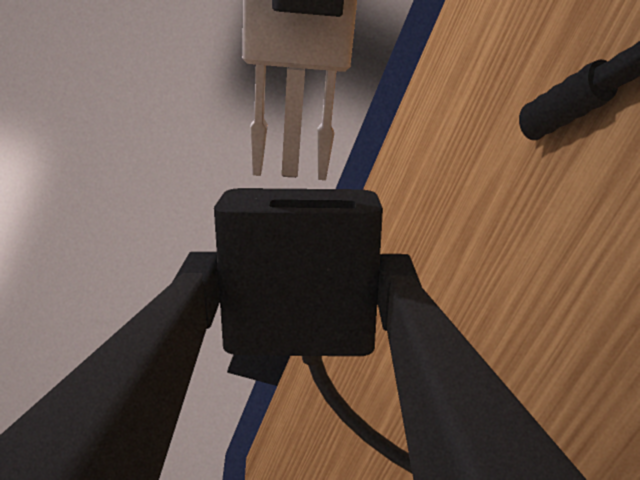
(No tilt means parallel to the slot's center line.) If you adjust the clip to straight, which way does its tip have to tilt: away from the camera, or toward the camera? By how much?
Toward the camera, 5 degrees
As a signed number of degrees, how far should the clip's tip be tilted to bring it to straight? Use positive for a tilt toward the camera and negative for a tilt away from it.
+5°
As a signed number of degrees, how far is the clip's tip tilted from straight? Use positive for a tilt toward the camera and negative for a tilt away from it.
-5°
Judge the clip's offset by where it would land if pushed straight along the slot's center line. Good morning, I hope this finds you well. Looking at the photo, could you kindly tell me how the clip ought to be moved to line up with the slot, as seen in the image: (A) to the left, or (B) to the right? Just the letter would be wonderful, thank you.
B
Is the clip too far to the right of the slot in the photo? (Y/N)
N
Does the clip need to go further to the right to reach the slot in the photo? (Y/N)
Y
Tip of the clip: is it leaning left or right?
Left.
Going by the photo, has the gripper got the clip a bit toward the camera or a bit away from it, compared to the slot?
A bit away from the camera, 2.5 mm.
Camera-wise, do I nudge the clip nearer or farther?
nearer
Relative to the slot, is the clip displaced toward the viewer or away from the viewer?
Away from the viewer
